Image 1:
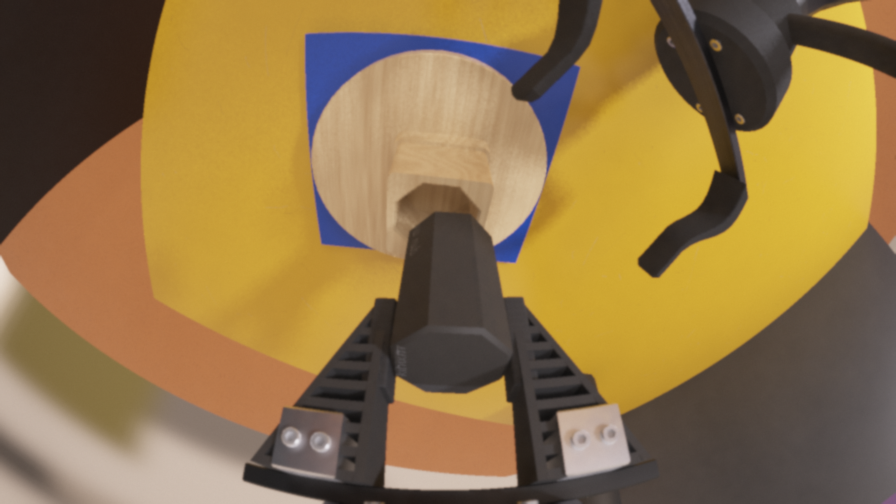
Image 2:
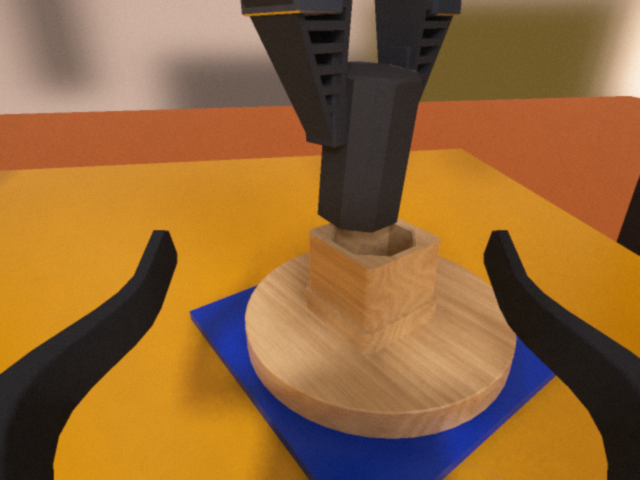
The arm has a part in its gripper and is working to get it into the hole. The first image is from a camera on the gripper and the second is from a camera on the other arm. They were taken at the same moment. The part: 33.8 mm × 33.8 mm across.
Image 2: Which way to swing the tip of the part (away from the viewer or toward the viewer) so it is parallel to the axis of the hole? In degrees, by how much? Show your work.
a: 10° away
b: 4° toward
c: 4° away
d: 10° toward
If it were straight, the part would be seen about 66° from end-on
It's seen about 62° from end-on
Its back end leans 66 - 62 = 4° toward the viewer, so its tip points away from the viewer
Final answer: b
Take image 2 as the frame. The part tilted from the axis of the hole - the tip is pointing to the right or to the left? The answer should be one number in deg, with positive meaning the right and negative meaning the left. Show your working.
Tip at (357, 213)
50 mm back along its center line: (371, 96)
If it were straight, that would be at (361, 94)
The difference has a component of 10.7 px to the right
At about 2.63 px/mm, that's 10.7 / 2.63 = 4.1 mm
Its back end leans asin(4.1 / 50) = 5° that way, so its tip points to the left
Final answer: -5
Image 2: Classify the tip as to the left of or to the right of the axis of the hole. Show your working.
Tip at (357, 213), hole at (373, 234)
Gap along the axis ≈ 10.9 mm
Pushed straight in, it lands at (356, 235)
Its miss has a component of 16.9 px to the left
Scale that way ≈ 2.23 px/mm
Offset = 16.9 / 2.23 = 7.6 mm
Final answer: Left
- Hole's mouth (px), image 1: (436, 220)
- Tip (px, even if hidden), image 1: (449, 246)
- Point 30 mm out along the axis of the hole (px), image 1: (434, 269)
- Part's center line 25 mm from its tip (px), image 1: (449, 286)
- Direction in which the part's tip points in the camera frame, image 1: [0.00, -0.59, 0.81]
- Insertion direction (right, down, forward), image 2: [0.00, 0.89, 0.45]
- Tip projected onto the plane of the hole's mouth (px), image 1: (449, 229)
